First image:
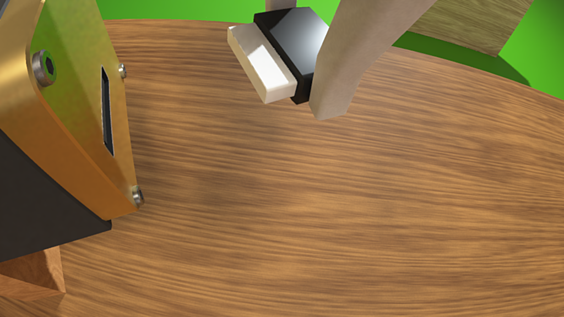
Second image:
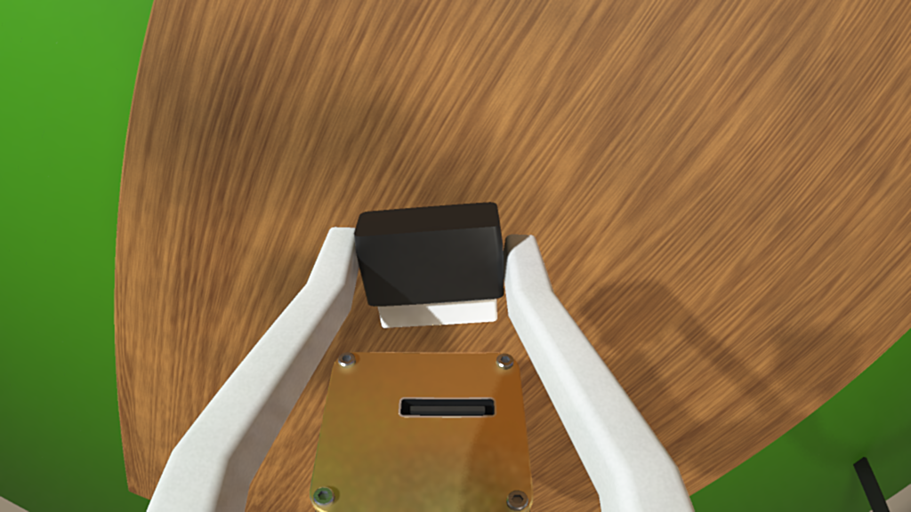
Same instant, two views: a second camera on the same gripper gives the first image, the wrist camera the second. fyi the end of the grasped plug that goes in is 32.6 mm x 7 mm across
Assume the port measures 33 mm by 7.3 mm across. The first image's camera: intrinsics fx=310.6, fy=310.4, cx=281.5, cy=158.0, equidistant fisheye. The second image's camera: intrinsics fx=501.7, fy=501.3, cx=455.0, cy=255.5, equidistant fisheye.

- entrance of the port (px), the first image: (106, 107)
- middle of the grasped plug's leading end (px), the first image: (244, 62)
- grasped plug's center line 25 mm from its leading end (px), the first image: (311, 48)
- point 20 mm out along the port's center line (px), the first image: (166, 88)
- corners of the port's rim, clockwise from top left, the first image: (101, 64), (108, 79), (114, 157), (104, 144)
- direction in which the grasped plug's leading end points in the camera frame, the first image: [-0.88, 0.32, -0.34]
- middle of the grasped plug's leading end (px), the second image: (439, 317)
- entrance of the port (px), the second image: (447, 407)
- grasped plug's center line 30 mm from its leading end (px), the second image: (427, 227)
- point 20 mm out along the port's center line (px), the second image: (447, 372)
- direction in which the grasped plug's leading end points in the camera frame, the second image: [0.08, 0.82, 0.57]
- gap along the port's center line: 45.6 mm
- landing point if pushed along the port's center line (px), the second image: (441, 407)
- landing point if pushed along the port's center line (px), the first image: (106, 102)
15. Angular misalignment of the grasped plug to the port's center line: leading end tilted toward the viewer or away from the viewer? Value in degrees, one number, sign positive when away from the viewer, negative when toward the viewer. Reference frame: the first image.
-6
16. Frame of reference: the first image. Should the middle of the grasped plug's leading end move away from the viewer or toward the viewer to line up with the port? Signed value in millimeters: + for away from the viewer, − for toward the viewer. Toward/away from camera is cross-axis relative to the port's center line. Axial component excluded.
-1.5
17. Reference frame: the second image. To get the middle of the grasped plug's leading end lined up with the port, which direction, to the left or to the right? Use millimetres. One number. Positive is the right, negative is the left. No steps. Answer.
2.1
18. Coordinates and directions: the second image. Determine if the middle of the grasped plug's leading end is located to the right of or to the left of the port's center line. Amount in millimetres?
left, 2.1 mm
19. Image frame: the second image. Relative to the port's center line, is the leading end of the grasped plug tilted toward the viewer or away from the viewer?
toward
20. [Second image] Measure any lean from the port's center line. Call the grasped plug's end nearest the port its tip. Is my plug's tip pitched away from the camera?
No.
